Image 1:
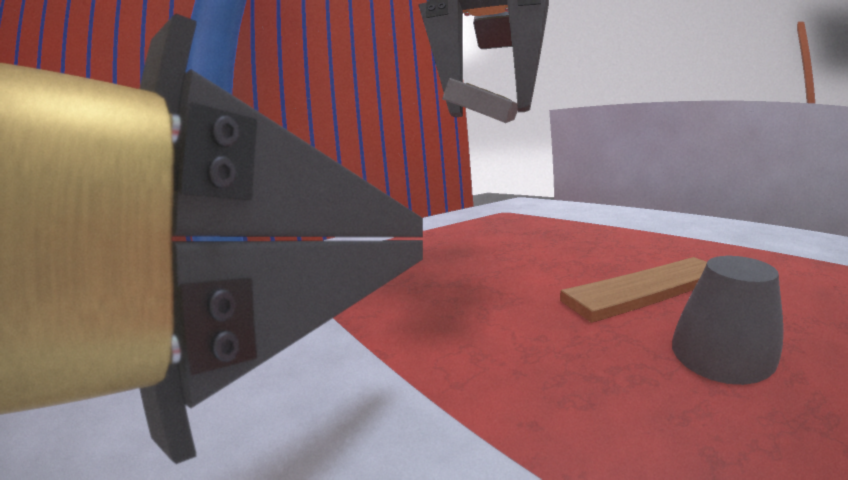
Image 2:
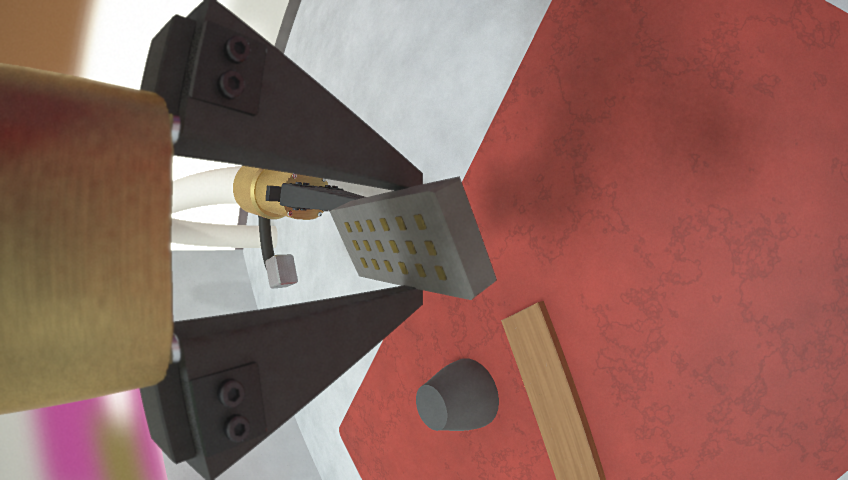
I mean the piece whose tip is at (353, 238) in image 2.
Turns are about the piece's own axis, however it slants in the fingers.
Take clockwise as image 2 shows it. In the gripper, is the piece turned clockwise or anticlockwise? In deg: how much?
26° anticlockwise

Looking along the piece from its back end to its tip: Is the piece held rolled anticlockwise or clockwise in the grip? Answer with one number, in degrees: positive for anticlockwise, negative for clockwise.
+26

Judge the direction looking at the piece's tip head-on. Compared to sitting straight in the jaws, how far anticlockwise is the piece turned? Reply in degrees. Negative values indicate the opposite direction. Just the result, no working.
-26

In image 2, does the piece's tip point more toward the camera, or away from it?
Away

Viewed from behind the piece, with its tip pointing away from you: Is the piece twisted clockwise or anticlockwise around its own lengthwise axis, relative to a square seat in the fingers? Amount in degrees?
26° anticlockwise
